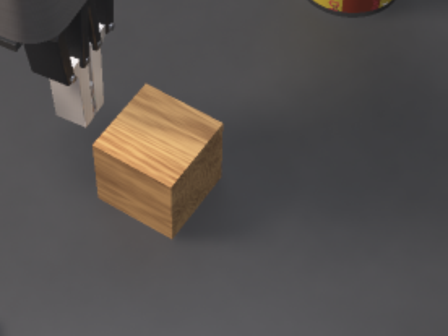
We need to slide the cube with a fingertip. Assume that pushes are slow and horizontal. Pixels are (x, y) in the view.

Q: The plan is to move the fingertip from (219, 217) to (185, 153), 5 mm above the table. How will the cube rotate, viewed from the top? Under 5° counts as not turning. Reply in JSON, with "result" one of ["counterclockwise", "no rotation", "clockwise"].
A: {"result": "counterclockwise"}
